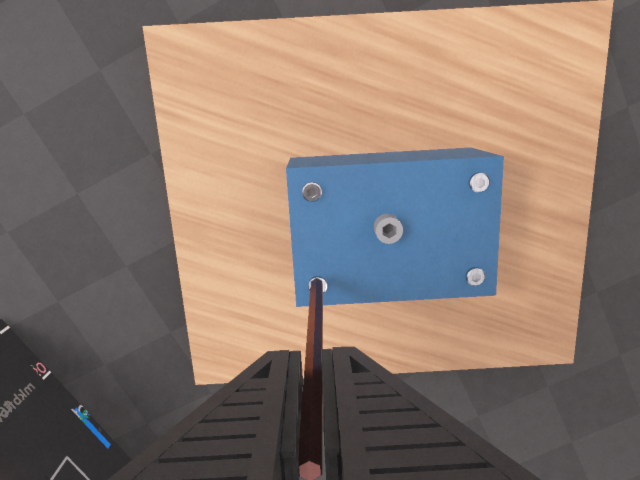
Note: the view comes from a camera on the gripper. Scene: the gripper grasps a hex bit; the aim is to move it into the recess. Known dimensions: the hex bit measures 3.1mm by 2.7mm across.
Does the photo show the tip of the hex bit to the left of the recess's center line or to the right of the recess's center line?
left

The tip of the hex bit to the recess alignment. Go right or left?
right

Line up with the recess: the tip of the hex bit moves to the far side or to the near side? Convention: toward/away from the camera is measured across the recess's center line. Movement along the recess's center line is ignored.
near side

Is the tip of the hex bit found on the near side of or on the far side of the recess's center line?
far side

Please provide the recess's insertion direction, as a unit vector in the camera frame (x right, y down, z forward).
[-0.02, -0.28, 0.96]

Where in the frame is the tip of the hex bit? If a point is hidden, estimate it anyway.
(316, 283)

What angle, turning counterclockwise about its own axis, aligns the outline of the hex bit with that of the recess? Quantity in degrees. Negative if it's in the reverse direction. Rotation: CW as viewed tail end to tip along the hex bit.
0.0

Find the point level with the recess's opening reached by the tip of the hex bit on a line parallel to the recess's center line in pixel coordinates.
(316, 280)

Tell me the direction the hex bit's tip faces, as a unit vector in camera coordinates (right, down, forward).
[0.01, -0.28, 0.96]

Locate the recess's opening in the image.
(389, 230)

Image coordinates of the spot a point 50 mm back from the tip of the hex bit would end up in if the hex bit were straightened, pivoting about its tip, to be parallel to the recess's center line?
(321, 434)
